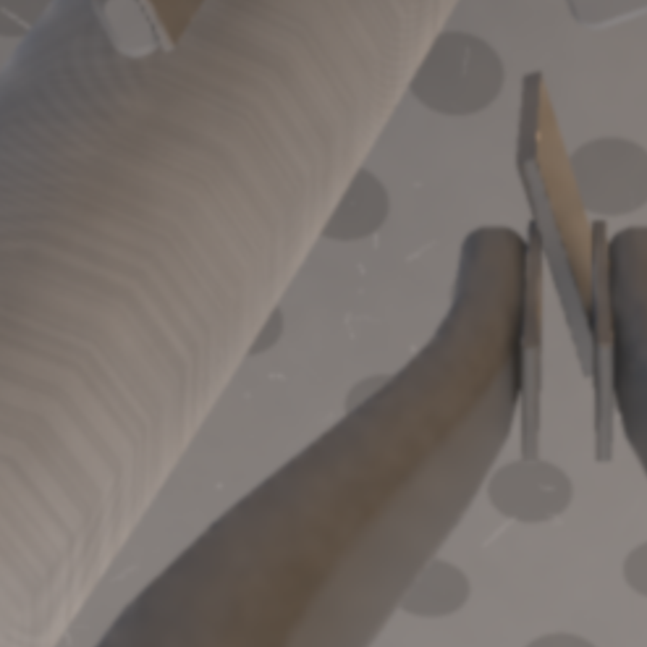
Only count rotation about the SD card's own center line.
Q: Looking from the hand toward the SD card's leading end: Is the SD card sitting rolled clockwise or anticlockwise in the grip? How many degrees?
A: 16.7° anticlockwise
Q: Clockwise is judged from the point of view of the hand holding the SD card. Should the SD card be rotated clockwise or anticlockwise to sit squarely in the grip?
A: clockwise
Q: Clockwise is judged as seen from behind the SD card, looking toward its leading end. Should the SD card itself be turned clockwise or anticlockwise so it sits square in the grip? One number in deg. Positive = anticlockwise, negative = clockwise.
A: -16.7
